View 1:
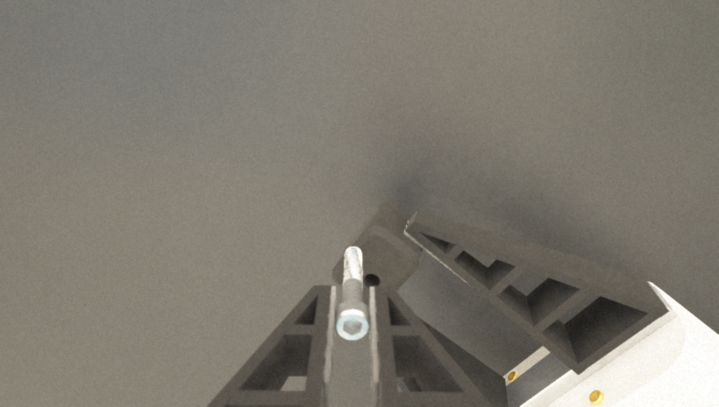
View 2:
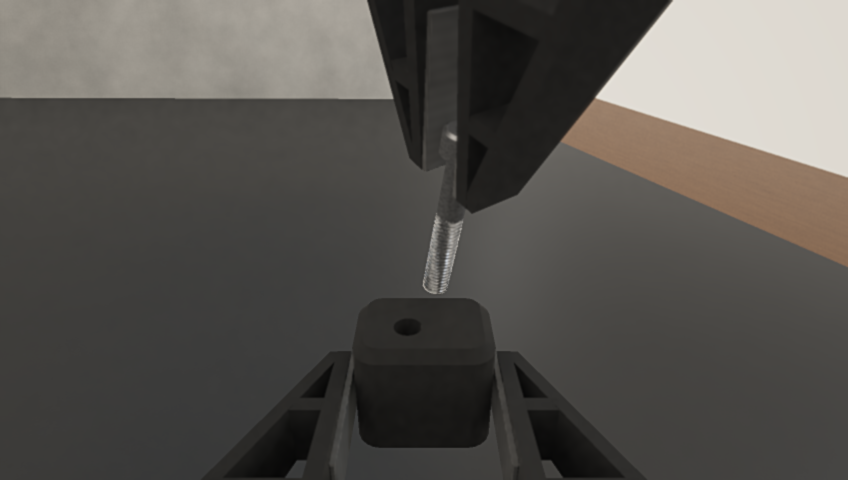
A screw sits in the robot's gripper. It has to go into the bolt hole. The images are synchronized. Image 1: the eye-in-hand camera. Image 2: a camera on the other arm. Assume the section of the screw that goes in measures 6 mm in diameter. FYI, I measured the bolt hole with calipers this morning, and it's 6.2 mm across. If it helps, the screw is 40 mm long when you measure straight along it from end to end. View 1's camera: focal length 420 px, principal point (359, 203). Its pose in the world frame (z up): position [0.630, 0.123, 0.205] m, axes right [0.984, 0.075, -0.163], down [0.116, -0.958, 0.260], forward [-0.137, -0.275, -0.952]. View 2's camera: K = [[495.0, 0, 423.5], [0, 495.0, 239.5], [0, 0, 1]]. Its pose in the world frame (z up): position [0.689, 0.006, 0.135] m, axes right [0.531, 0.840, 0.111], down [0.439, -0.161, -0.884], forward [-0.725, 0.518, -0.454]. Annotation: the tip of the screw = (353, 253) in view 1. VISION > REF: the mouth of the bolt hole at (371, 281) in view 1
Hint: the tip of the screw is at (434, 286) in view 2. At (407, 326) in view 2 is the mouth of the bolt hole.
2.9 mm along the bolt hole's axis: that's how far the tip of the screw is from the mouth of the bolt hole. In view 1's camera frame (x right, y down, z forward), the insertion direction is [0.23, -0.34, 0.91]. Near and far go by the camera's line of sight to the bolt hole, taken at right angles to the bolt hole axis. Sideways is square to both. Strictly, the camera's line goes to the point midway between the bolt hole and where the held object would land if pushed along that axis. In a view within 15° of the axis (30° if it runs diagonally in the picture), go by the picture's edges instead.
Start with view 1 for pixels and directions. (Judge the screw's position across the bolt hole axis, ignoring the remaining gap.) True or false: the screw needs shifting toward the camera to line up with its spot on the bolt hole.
False

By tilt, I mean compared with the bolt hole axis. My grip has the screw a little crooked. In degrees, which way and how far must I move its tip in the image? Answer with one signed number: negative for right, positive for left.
-12.6°

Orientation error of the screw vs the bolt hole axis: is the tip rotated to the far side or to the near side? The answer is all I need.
far side
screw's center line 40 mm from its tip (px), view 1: (352, 326)
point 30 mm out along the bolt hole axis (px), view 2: (405, 198)
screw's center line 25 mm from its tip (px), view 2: (453, 198)
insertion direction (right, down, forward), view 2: [0.00, 0.89, 0.46]
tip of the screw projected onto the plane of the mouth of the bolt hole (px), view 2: (434, 296)
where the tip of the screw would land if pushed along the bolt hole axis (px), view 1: (355, 250)
